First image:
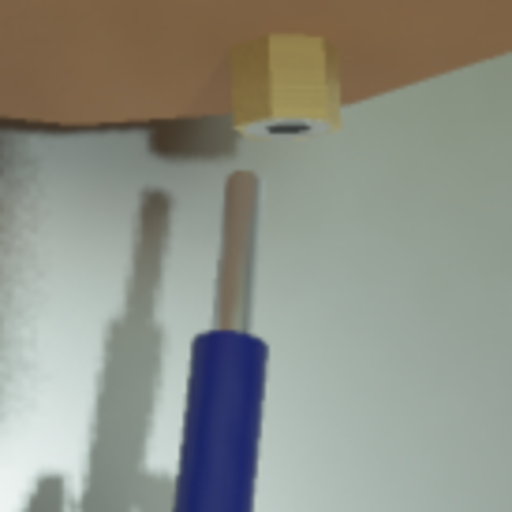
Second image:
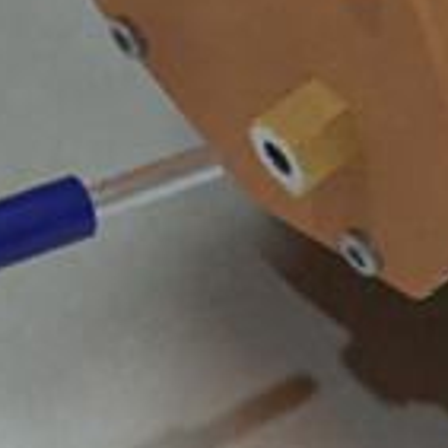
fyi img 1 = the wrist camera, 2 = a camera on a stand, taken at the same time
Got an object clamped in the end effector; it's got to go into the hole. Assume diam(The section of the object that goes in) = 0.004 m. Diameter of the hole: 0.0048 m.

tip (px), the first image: (245, 176)
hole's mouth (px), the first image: (287, 128)
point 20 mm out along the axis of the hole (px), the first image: (295, 328)
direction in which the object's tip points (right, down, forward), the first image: [0.17, -0.93, 0.32]
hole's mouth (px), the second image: (277, 158)
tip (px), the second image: (217, 158)
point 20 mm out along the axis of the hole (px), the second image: (142, 260)
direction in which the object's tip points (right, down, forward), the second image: [0.84, -0.33, 0.42]
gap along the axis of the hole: 5.0 mm
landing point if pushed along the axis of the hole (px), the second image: (251, 133)
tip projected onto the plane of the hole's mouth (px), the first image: (243, 127)
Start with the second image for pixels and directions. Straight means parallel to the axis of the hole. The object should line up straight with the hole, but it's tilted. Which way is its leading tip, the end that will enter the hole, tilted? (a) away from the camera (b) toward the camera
a
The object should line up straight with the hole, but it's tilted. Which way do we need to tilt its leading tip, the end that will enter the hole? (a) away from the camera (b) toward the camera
b
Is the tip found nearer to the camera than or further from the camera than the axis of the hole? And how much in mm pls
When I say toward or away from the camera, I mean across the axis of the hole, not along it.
2.1 mm further
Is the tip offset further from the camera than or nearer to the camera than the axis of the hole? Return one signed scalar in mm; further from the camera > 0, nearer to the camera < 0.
2.1
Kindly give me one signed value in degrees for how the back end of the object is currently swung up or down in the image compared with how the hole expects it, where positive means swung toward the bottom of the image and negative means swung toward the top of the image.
-16°
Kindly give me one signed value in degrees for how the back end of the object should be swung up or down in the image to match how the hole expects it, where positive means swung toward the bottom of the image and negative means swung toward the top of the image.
+16°
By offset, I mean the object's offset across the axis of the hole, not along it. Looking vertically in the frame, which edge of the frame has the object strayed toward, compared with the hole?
The top edge
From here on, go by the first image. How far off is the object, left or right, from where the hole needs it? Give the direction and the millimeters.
4.4 mm left
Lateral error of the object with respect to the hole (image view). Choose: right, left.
Left
